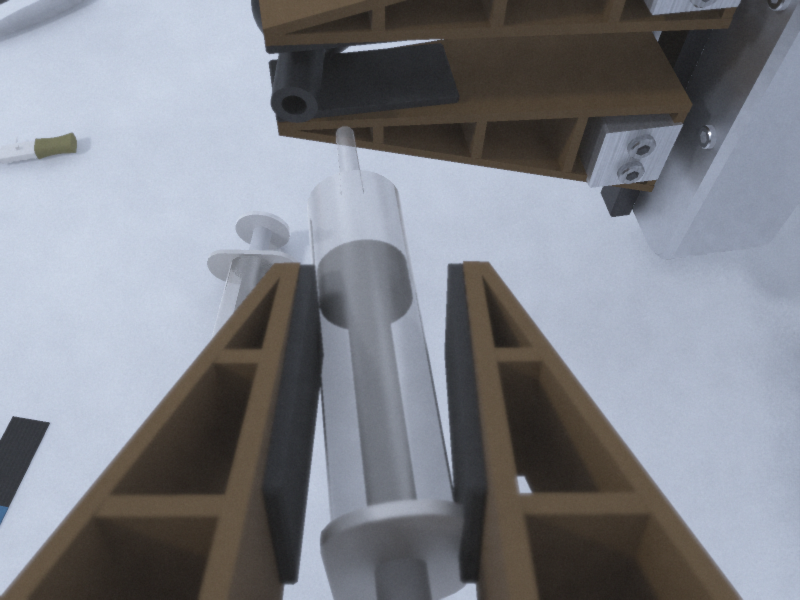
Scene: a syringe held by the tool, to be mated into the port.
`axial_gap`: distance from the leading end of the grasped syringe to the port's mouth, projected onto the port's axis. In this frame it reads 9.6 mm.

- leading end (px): (344, 133)
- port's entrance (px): (294, 105)
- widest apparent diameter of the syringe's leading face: 17 px
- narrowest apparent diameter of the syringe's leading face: 14 px
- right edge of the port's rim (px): (306, 107)
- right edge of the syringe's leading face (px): (353, 133)
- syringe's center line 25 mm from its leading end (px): (358, 239)
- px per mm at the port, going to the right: 5.6
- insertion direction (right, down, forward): [0.03, -0.84, 0.54]
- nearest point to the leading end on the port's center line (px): (288, 143)
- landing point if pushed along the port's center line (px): (348, 94)

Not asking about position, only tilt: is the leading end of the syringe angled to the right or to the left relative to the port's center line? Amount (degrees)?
7.8 degrees left

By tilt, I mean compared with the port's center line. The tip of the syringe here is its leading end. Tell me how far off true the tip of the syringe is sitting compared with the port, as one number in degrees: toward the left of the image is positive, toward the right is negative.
7.8°

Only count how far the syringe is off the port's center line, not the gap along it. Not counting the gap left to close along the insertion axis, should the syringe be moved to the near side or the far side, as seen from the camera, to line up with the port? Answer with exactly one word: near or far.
far

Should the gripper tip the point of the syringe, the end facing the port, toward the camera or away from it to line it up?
Toward the camera

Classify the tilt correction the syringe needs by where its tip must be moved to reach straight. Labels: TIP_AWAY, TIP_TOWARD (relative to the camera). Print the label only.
TIP_TOWARD

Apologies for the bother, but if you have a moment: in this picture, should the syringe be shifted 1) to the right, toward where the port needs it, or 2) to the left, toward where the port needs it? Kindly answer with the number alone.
2
